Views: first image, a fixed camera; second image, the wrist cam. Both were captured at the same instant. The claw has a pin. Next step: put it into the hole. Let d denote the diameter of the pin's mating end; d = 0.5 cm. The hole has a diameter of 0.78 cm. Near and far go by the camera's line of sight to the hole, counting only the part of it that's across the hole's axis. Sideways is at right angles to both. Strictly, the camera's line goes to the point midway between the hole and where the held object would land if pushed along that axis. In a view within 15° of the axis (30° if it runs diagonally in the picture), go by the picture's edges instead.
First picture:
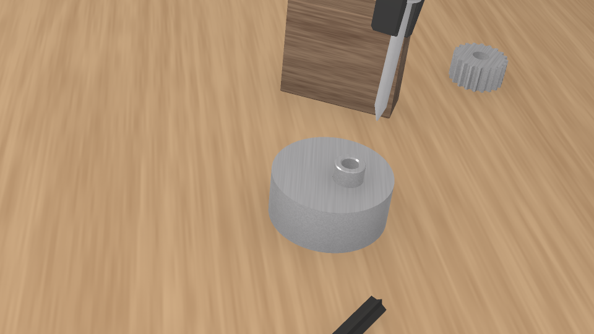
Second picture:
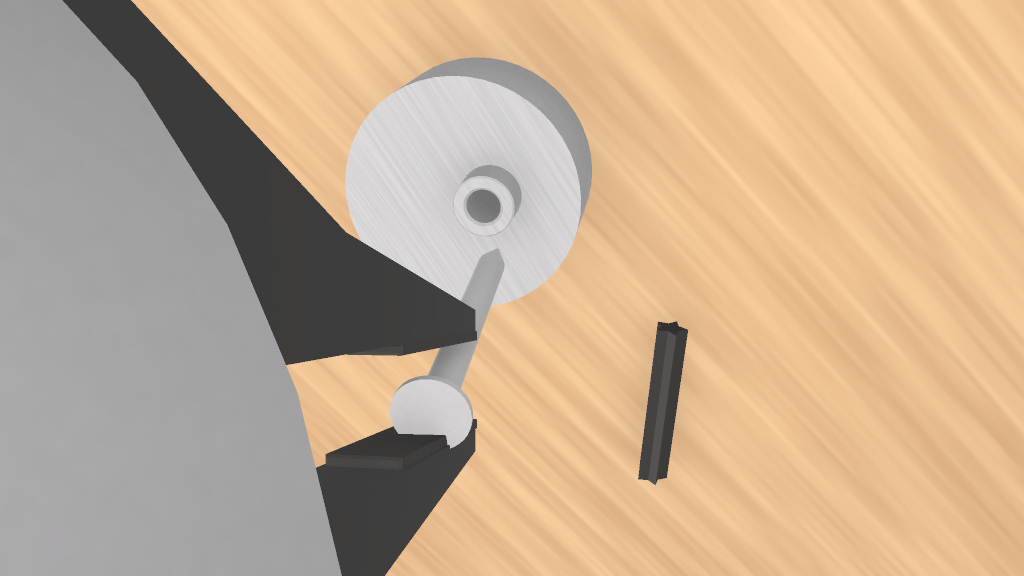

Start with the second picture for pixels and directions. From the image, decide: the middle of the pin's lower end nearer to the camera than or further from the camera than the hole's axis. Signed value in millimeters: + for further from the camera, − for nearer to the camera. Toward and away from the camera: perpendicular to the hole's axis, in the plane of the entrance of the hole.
-5
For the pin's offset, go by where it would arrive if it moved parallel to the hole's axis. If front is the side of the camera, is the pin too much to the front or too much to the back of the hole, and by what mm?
Too much to the front, 5 mm.
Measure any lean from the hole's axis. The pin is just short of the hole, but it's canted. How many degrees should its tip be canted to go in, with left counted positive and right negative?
-3°
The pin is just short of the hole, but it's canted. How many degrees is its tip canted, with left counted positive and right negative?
+3°
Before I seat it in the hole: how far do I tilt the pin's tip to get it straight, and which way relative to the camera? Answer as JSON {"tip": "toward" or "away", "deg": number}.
{"tip": "toward", "deg": 2}
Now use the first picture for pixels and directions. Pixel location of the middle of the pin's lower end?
(376, 120)
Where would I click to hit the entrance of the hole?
(350, 162)
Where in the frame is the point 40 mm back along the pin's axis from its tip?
(397, 37)
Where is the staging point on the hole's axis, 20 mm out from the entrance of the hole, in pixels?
(356, 126)
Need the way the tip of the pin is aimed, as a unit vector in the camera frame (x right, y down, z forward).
[-0.13, 0.77, 0.62]
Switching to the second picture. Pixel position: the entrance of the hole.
(482, 207)
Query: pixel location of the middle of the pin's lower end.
(497, 250)
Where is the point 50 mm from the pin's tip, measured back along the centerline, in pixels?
(444, 381)
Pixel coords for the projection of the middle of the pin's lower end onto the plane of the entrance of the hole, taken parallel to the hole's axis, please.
(521, 205)
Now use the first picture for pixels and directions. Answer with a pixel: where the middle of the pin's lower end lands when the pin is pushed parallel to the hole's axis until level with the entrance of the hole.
(368, 170)
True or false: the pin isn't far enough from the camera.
True
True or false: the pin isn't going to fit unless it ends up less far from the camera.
False
